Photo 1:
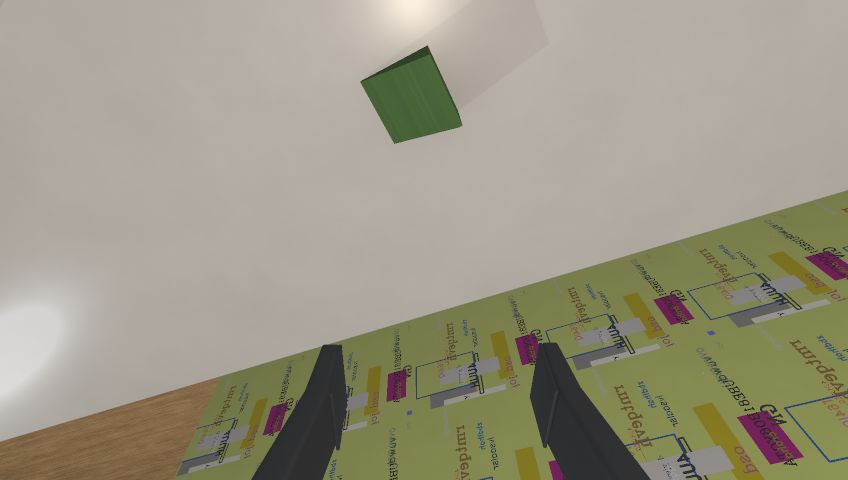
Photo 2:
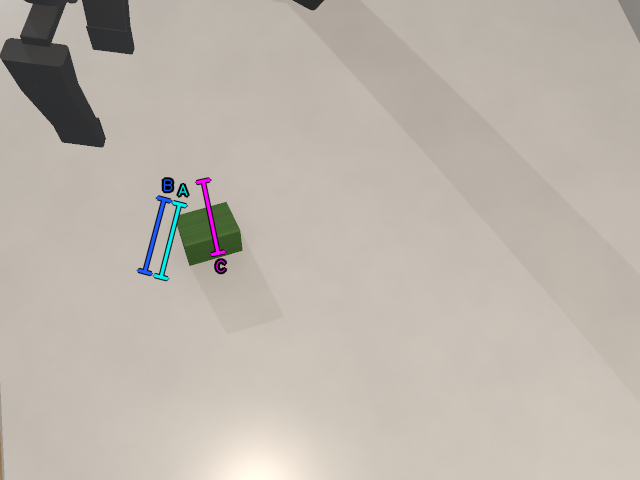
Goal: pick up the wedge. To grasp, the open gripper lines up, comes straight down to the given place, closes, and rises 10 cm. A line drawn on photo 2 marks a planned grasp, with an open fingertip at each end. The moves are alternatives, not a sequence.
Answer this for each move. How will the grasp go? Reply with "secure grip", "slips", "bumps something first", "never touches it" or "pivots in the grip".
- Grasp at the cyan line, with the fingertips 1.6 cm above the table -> slips
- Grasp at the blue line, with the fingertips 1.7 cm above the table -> never touches it
